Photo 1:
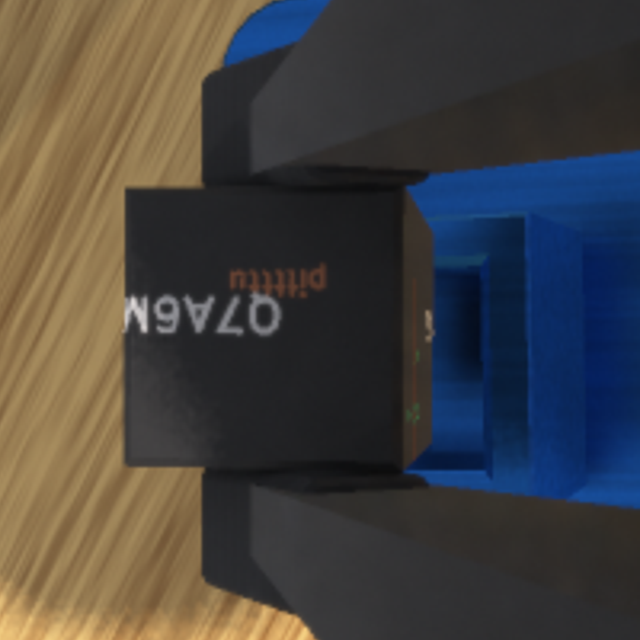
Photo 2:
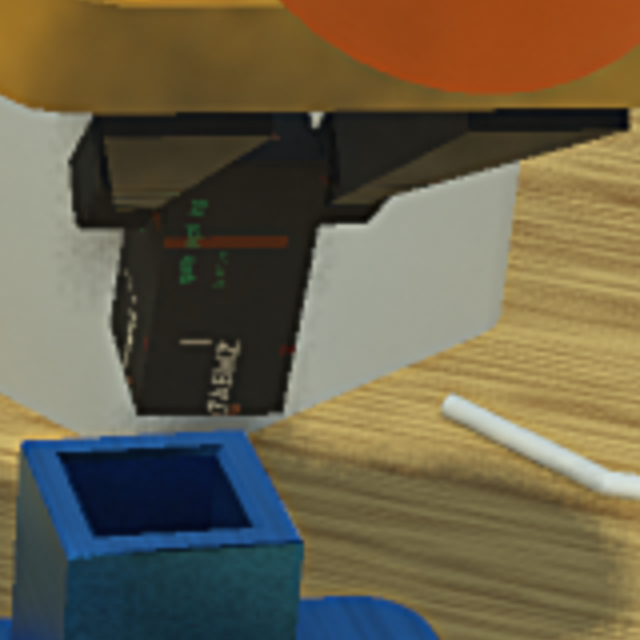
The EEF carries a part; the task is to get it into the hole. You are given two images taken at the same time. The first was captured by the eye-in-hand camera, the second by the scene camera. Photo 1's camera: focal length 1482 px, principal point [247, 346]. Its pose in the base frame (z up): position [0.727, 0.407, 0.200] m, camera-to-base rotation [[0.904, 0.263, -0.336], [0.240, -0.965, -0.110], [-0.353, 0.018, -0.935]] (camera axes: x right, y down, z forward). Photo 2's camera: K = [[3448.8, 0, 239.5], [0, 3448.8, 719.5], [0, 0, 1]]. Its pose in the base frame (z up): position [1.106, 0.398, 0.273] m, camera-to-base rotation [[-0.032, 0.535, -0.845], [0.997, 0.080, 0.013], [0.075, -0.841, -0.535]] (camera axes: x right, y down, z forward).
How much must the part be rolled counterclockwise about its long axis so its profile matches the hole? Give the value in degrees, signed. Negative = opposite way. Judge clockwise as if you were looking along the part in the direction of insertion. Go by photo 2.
1
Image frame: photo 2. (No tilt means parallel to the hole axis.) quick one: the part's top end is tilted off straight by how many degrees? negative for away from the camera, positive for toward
+10°
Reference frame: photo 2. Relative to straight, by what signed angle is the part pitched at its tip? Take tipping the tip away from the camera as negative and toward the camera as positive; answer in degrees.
-10°
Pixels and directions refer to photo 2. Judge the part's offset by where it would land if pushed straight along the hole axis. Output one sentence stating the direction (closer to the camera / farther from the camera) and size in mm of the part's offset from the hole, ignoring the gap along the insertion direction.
The part is 1.1 mm farther from the camera.
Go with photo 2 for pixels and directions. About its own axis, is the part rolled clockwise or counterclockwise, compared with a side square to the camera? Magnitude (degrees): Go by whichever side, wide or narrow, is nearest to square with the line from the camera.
counterclockwise, 17 degrees
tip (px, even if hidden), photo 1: [329, 337]
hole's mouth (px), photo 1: [380, 369]
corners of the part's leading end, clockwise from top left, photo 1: [235, 242], [426, 240], [425, 434], [234, 431]
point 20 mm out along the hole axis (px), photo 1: [324, 376]
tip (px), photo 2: [194, 372]
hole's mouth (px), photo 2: [159, 489]
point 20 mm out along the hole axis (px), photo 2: [168, 359]
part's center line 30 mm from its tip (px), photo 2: [226, 188]
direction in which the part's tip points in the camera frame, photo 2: [-0.15, 0.73, 0.67]
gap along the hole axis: 17.7 mm
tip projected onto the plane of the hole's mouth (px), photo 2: [185, 487]
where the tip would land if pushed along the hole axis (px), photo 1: [378, 335]
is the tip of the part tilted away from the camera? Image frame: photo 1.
yes
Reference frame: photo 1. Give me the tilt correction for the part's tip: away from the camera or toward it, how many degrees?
Toward the camera, 11°
